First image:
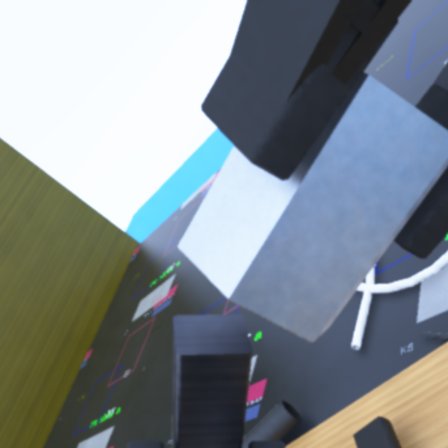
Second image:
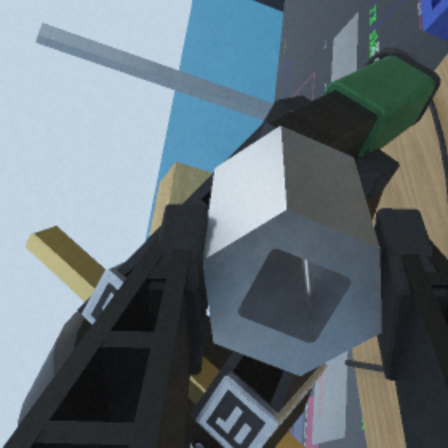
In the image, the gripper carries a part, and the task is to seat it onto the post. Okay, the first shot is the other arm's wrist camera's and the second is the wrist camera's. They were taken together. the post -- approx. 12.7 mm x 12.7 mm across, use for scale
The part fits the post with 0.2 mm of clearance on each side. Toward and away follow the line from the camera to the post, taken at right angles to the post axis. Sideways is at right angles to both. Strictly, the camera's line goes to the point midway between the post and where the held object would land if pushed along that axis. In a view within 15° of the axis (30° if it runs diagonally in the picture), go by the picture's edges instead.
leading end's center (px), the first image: [255, 290]
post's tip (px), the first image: [211, 333]
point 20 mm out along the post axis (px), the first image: [217, 220]
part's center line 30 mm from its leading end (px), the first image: [371, 112]
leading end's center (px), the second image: [286, 197]
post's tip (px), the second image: [279, 163]
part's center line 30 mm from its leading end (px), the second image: [293, 289]
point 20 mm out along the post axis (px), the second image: [226, 195]
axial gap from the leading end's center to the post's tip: 8.4 mm
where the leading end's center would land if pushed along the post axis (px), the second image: [306, 184]
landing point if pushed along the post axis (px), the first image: [251, 334]

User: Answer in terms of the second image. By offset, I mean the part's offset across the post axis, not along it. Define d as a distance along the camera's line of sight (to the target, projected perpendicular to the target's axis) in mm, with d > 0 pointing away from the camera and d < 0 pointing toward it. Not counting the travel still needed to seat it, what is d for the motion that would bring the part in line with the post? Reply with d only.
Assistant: 2.7

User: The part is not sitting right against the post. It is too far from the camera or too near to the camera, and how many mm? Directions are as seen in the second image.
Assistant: Too near to the camera, by 2.7 mm.

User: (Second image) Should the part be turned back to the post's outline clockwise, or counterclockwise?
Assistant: counterclockwise

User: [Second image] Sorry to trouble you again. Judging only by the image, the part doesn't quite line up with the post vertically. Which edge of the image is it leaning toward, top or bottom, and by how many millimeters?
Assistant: Bottom, 6.4 mm

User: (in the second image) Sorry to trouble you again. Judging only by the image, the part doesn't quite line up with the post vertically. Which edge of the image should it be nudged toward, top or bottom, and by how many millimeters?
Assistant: Top, 6.4 mm

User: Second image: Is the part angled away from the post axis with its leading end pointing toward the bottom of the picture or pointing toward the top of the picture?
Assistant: up

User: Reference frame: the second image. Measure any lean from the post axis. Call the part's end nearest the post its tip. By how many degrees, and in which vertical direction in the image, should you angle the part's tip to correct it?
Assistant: 23° down

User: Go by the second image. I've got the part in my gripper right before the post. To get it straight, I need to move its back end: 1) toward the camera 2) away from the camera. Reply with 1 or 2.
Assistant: 2

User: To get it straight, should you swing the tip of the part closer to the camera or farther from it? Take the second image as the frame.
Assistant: closer
